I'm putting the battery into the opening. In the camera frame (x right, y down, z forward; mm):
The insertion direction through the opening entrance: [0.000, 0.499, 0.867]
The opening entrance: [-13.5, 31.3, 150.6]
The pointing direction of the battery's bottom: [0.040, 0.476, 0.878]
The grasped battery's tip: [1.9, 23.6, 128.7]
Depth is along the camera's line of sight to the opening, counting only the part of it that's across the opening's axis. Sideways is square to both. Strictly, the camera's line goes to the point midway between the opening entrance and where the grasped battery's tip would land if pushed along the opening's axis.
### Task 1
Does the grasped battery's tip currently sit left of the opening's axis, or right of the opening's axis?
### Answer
Right
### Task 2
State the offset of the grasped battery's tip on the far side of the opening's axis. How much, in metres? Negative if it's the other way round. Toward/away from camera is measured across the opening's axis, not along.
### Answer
-0.0061
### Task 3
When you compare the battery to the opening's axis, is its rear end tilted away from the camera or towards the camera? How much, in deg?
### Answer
Towards, 1°
